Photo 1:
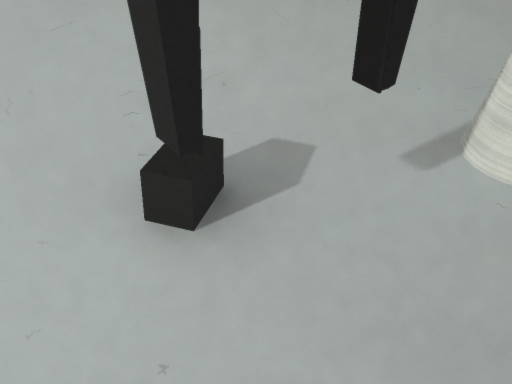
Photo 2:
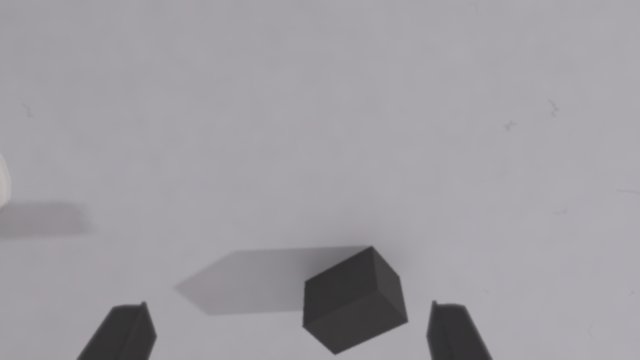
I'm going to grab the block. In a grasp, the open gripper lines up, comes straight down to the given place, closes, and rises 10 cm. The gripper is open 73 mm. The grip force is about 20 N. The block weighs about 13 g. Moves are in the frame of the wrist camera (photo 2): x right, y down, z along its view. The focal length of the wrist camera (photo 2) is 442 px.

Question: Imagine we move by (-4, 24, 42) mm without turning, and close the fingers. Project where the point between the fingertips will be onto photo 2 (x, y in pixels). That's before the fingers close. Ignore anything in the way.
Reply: (287, 350)

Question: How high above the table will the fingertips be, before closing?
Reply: 26 mm

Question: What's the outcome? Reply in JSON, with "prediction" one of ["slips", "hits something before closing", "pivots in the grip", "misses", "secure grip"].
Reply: {"prediction": "misses"}

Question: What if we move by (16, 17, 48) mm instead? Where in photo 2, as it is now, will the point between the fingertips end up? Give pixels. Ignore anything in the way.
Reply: (341, 323)

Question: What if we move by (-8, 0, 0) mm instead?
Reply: (257, 318)

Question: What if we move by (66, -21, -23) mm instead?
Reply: (593, 255)

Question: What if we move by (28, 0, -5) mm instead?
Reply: (399, 324)

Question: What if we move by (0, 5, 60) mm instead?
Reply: (300, 283)

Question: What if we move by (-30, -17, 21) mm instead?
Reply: (198, 243)
